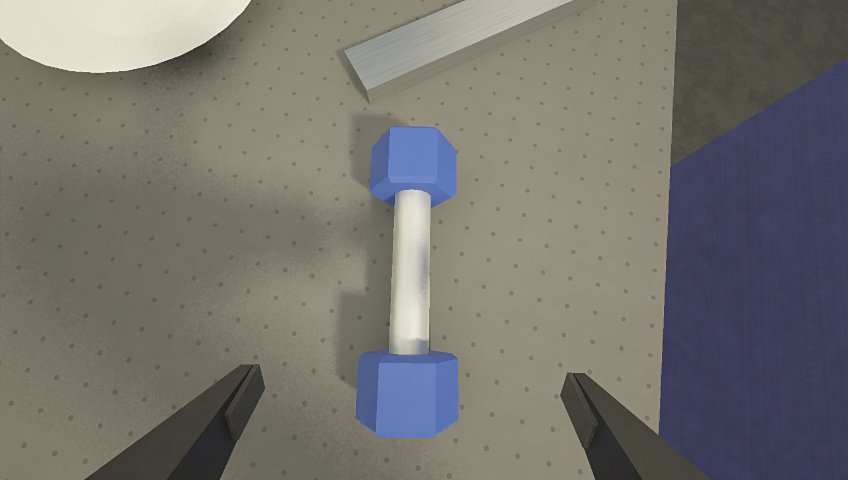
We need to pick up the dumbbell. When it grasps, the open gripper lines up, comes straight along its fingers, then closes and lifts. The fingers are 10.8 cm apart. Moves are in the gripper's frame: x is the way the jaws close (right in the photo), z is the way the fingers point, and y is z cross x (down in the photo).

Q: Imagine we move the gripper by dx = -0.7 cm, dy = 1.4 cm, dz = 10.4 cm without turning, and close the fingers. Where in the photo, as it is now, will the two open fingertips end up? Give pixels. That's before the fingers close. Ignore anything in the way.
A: [325, 263] and [488, 268]

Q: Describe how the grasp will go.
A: It's held firmly, and lifts cleanly.

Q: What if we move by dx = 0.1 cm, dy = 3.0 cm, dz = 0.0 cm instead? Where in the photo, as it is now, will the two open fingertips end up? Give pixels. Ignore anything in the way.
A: [279, 429] and [550, 435]

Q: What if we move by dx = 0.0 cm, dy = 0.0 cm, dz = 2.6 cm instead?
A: [290, 326] and [539, 333]
